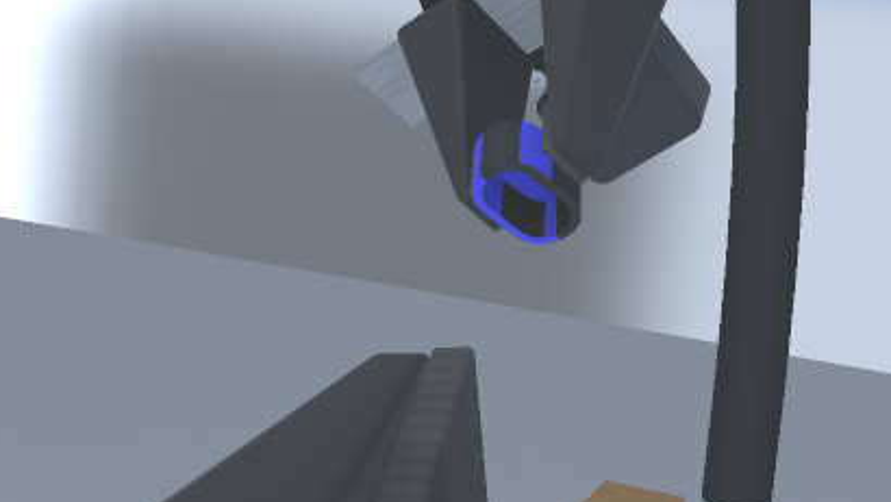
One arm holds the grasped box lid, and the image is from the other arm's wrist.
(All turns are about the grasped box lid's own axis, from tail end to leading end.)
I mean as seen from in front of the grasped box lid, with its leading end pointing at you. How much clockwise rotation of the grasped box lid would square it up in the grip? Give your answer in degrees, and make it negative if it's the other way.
5

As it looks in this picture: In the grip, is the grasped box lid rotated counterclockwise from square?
Yes

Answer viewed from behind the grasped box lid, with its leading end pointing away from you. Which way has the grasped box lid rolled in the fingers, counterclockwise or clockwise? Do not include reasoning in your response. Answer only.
Clockwise

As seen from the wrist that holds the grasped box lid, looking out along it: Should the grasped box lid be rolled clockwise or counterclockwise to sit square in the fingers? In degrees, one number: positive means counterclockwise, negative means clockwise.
5
